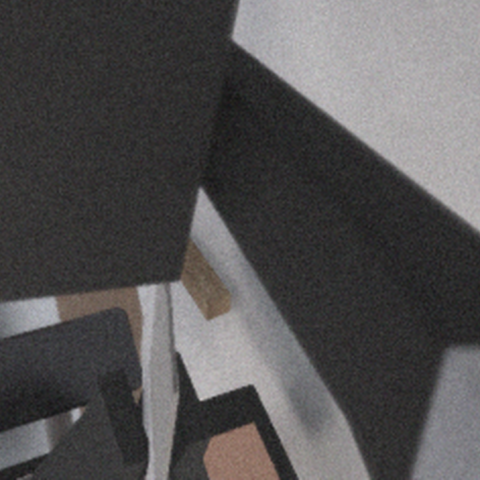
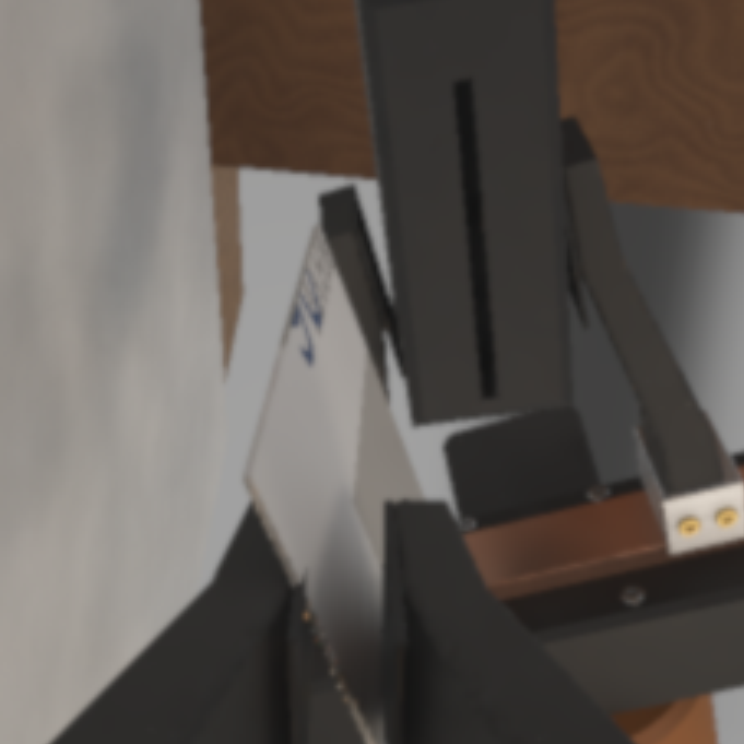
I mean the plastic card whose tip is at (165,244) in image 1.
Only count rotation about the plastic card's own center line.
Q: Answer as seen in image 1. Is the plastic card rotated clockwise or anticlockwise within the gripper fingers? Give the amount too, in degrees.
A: 21° clockwise
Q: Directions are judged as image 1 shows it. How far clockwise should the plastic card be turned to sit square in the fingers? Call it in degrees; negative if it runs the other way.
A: -21
